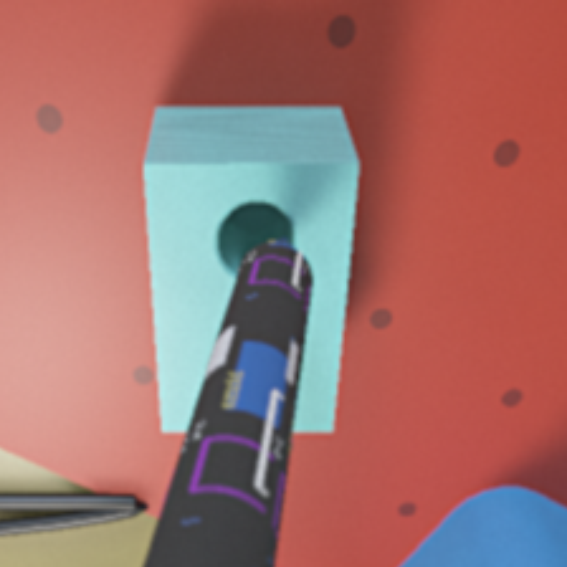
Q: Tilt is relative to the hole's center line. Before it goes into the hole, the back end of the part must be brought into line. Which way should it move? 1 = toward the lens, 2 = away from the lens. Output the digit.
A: 2
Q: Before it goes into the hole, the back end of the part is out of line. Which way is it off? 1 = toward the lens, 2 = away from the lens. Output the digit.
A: 1
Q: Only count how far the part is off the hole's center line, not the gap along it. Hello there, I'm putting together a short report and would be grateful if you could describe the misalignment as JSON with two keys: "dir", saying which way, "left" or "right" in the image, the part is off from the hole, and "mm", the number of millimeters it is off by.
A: {"dir": "right", "mm": 5.0}
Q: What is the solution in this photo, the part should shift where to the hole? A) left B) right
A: A
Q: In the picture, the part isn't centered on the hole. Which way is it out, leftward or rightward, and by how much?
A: Rightward, 5.0 mm
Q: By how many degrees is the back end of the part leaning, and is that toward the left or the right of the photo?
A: 7°, toward the left.
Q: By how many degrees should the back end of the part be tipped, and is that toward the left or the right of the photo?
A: 7°, toward the right.
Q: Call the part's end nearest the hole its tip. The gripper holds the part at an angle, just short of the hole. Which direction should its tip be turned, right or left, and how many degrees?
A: Left, 7 degrees
